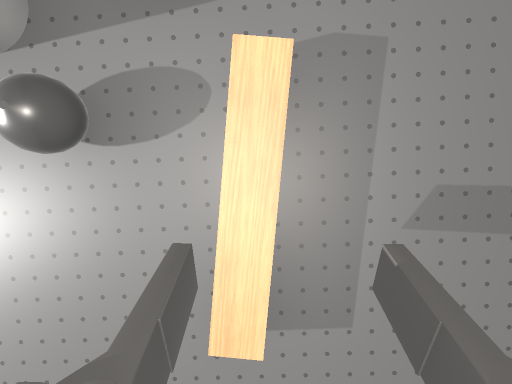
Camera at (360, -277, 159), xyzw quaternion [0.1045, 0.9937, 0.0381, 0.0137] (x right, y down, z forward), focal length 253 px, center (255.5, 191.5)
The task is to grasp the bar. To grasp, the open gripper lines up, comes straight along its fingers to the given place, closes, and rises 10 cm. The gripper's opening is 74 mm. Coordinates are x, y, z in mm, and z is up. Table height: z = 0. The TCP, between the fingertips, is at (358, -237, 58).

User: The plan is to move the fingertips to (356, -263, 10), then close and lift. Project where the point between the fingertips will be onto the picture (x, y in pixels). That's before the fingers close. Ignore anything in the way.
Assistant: (273, 193)

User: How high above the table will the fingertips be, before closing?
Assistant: 10 mm

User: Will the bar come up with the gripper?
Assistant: Yes.

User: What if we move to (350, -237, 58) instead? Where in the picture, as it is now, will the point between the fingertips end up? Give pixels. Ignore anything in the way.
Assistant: (305, 262)

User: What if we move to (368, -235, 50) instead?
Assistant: (262, 269)

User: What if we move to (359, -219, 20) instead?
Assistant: (284, 271)
